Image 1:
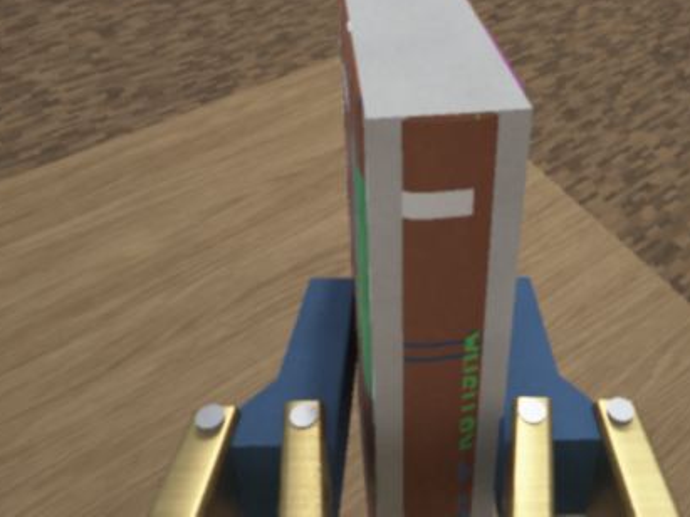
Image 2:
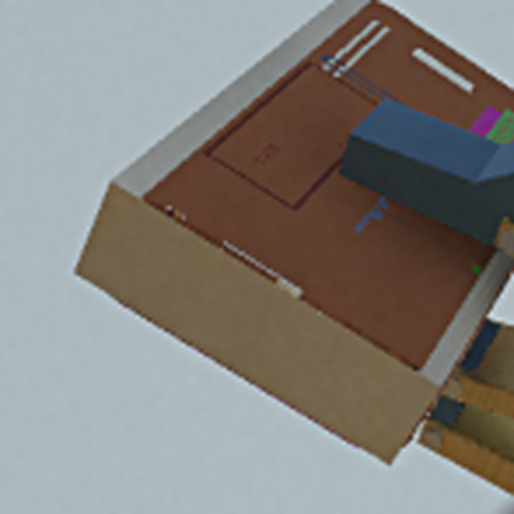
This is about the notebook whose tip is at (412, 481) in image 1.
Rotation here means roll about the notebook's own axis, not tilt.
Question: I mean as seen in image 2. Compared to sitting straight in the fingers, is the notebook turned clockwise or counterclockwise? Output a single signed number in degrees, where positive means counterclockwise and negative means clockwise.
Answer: -9
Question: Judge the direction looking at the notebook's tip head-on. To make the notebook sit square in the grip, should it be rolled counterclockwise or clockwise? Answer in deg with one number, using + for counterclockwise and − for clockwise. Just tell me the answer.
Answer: 9
